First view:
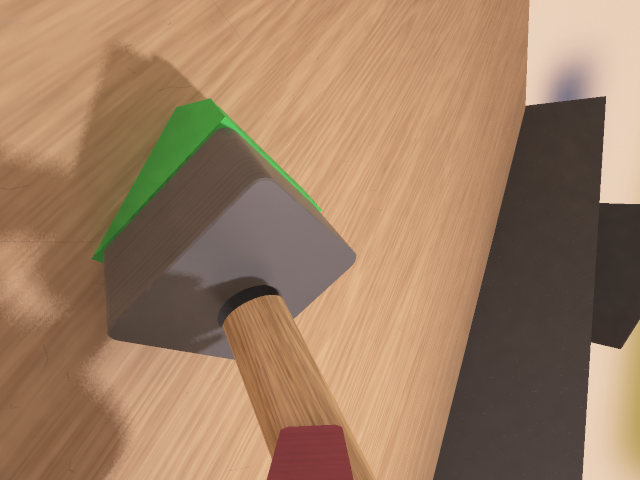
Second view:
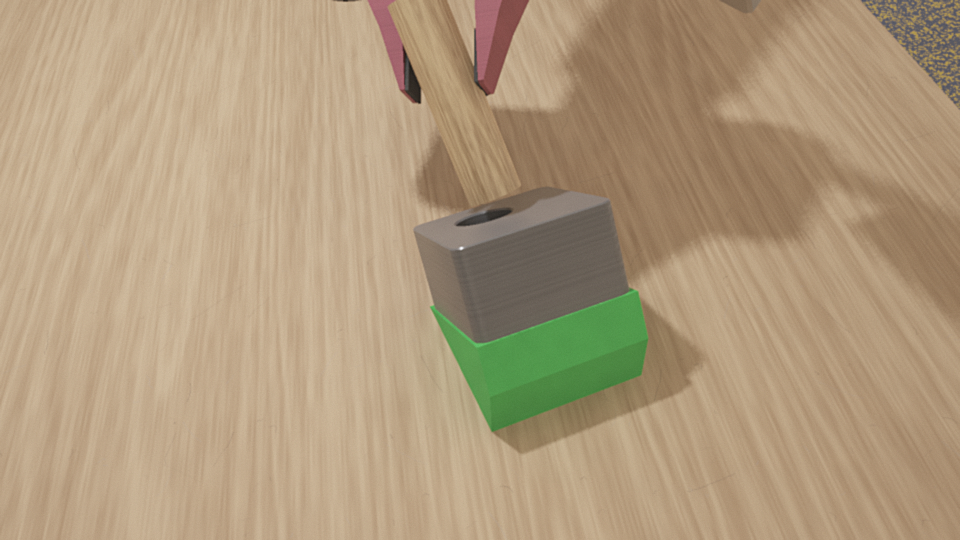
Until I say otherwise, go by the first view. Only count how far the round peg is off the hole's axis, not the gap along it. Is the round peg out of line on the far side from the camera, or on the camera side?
On the camera side, 7.9 mm.

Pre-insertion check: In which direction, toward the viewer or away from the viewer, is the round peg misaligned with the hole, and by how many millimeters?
Toward the viewer, 7.9 mm

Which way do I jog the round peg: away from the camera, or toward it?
away

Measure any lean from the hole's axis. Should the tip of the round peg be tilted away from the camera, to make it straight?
Yes
